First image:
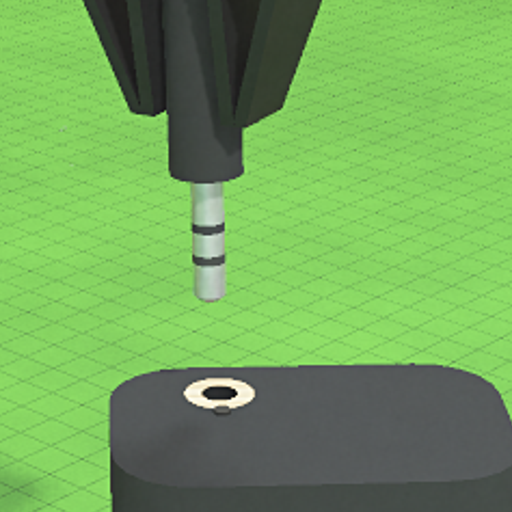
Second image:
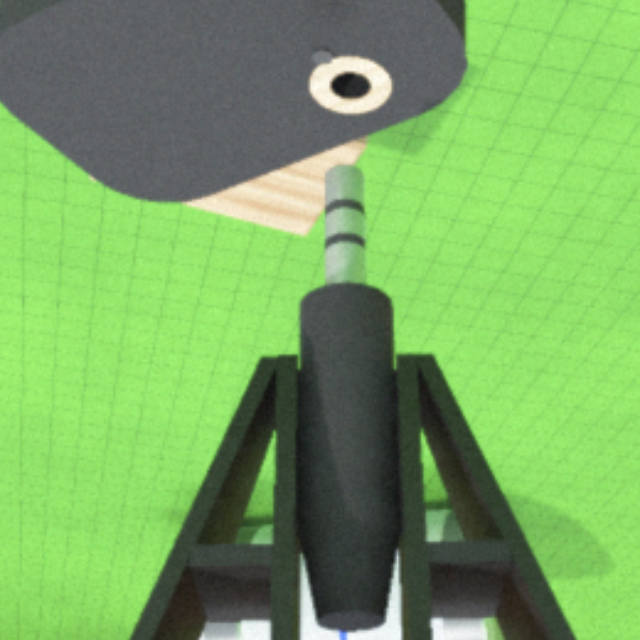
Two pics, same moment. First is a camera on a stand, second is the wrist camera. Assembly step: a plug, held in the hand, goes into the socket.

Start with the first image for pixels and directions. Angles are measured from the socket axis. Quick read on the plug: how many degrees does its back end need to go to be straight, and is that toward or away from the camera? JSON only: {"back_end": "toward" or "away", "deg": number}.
{"back_end": "toward", "deg": 2}

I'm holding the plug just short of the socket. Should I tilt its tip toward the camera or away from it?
Away from the camera.

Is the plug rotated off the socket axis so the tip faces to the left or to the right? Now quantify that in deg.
Right, 2 degrees

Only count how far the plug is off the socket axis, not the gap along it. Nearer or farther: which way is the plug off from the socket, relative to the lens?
Nearer

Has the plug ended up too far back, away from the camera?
No
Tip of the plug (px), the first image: (210, 298)
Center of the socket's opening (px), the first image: (219, 393)
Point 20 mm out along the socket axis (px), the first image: (220, 224)
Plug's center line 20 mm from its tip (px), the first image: (204, 116)
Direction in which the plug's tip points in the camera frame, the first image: [0.01, 0.90, 0.44]
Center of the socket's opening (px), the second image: (350, 85)
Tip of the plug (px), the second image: (344, 171)
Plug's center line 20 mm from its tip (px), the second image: (347, 370)
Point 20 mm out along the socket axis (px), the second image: (343, 258)
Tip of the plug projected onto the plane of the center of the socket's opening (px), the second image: (348, 67)
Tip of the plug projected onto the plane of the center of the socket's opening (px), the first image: (210, 402)

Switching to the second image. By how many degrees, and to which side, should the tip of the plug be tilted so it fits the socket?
3° to the right

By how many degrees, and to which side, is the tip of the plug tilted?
3° to the left
